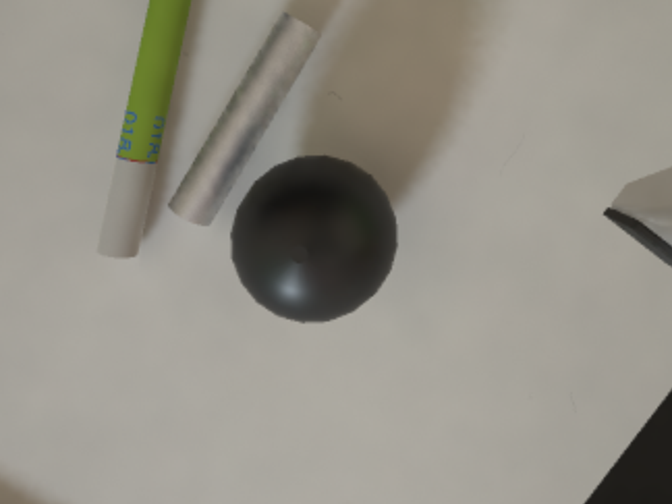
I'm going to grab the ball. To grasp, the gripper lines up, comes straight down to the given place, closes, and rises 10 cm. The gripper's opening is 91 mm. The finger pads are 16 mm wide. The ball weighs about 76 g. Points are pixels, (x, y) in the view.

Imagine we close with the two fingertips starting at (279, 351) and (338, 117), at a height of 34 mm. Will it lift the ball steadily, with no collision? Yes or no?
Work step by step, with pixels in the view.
Way in: clear.
The fingers overlap it by 28 mm from their tips.
Width at the pads: 60 mm
Once gripped, the pads press on it about 10° from head-on.
Weight: about 76 g
Center of mass: (316, 236), 3 mm horizontally from the middle of where it's gripped
The pads can hold that.
Answer: Yes
